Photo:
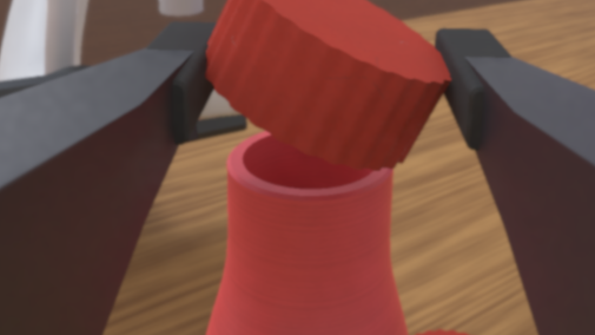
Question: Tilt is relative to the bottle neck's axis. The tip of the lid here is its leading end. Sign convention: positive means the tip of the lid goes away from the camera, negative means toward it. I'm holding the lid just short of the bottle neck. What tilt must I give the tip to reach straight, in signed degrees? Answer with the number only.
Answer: -2.9

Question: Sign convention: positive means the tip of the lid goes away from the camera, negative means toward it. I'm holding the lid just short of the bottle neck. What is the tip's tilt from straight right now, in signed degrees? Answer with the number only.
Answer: 2.9

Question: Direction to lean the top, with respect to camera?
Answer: Away from the camera.

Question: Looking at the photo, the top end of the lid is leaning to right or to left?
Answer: right

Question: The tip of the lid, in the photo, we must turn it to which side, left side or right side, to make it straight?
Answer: right

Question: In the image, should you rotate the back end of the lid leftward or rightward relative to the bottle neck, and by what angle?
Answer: Leftward, 25.0°

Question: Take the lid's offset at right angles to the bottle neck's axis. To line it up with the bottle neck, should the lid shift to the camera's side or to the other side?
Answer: the other side

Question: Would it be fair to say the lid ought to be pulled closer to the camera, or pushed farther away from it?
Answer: pushed

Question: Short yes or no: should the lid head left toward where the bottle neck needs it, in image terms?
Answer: No
